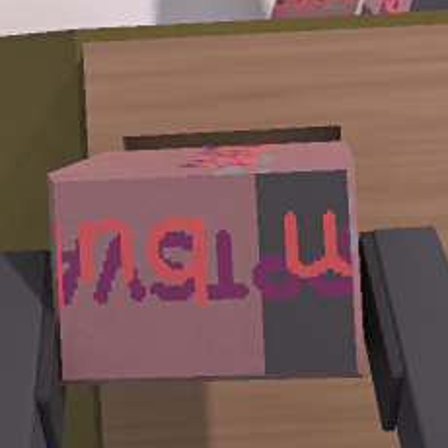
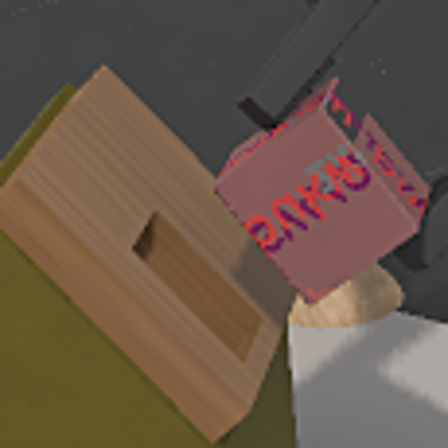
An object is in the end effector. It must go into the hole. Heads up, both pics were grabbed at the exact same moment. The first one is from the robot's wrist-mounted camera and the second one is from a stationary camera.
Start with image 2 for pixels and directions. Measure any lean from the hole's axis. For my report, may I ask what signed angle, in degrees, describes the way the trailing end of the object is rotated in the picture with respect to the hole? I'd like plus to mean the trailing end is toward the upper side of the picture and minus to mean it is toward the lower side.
-5.6°
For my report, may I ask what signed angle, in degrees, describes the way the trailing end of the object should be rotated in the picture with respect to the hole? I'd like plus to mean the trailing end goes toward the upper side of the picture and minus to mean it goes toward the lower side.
+5.6°
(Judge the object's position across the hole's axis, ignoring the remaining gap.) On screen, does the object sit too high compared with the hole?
No
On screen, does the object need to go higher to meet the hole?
Yes
